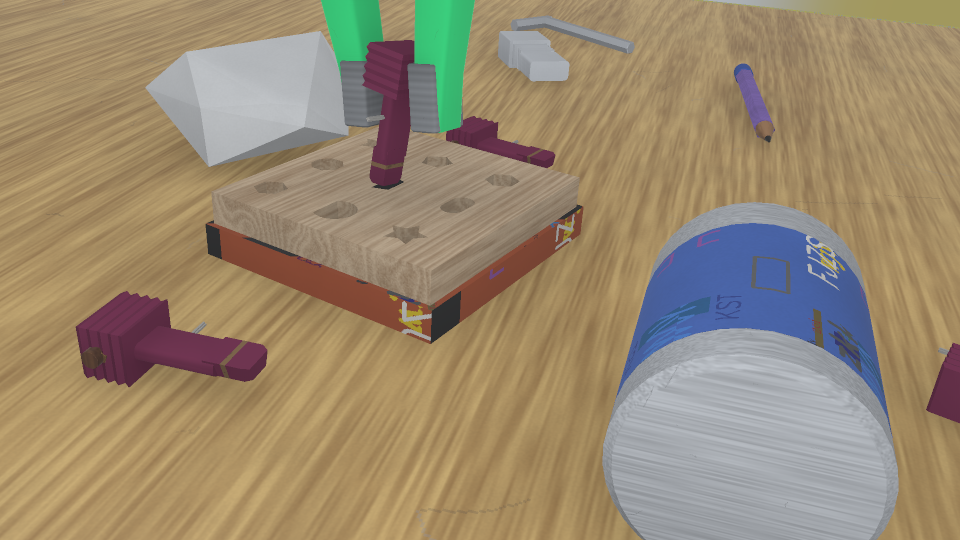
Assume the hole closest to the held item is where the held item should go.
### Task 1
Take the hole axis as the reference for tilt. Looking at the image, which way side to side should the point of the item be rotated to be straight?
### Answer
Right

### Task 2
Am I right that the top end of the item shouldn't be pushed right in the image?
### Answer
Yes

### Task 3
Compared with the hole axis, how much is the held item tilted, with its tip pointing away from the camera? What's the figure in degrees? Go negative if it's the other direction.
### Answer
-1

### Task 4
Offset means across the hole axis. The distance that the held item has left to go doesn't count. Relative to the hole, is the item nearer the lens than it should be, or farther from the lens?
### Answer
Nearer

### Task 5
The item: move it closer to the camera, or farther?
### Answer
Farther

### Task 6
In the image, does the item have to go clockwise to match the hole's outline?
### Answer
No.

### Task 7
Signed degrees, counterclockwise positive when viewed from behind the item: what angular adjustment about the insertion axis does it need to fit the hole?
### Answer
+7
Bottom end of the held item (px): (386, 182)
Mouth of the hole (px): (389, 183)
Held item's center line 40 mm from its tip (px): (405, 57)
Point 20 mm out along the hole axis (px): (390, 123)
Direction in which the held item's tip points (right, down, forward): [-0.19, 0.89, 0.42]
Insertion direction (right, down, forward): [-0.06, 0.88, 0.46]
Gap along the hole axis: 1 mm
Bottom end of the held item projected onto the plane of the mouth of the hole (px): (386, 185)
